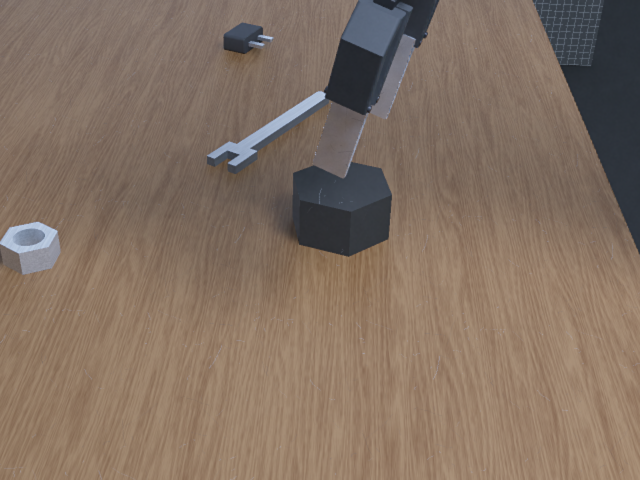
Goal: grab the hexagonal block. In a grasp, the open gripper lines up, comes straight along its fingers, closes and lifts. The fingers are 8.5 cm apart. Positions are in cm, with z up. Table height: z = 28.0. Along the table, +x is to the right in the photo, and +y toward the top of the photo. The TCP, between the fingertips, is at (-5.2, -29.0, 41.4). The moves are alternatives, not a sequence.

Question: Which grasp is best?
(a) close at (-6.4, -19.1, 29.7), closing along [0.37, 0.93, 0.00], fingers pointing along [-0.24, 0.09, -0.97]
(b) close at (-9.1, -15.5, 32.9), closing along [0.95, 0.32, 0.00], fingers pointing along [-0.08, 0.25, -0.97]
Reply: (a)

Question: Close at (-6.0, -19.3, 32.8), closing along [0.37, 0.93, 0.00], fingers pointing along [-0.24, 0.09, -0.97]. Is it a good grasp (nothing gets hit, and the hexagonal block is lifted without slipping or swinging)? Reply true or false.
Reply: false

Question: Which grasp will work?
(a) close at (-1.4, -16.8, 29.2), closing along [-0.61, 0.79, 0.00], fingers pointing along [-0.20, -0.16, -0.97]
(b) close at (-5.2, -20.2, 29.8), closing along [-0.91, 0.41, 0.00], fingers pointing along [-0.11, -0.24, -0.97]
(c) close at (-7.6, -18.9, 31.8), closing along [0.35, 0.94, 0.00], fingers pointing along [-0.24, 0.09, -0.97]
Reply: (c)

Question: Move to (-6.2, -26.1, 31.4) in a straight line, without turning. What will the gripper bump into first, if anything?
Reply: The hexagonal block

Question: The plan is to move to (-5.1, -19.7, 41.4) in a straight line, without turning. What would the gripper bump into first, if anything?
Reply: Nothing

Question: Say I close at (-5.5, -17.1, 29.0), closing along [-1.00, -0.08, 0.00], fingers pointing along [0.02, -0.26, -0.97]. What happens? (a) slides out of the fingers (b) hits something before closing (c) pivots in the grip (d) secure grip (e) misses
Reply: d

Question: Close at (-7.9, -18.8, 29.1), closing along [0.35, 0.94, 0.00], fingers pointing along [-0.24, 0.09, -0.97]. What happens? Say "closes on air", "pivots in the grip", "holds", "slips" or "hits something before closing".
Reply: holds

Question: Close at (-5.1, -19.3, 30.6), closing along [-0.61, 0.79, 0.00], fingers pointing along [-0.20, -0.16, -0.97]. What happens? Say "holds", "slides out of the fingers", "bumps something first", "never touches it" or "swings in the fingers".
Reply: holds

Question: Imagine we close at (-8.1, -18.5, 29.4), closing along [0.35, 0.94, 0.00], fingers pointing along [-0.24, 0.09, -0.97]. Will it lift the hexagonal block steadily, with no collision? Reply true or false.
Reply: true

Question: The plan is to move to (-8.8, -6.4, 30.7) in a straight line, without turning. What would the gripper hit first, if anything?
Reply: Nothing
